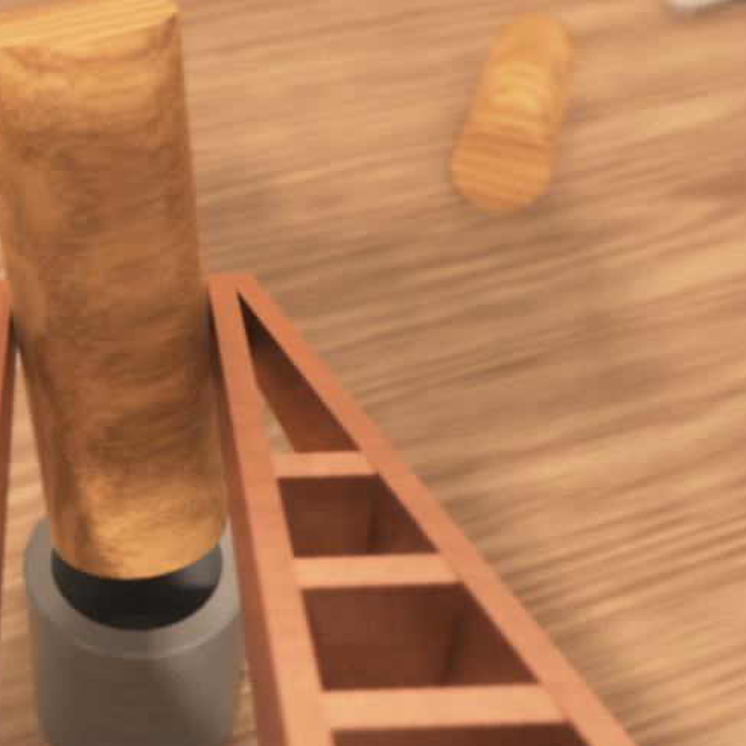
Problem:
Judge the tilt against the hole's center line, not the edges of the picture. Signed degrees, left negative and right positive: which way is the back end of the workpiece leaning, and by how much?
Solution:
-7°
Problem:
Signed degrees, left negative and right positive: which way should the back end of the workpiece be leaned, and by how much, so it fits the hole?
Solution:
+7°
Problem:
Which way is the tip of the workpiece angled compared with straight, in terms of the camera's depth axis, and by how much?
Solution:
Toward the camera, 14°
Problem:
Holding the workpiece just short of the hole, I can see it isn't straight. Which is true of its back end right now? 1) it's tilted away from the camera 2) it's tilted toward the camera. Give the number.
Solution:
1
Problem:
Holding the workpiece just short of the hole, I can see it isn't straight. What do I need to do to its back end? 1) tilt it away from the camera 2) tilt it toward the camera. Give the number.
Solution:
2
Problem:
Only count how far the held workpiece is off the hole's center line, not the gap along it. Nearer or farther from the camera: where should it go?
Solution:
farther
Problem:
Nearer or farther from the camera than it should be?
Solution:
nearer
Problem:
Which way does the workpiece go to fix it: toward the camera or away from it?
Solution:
Away from the camera, 3.9 mm.
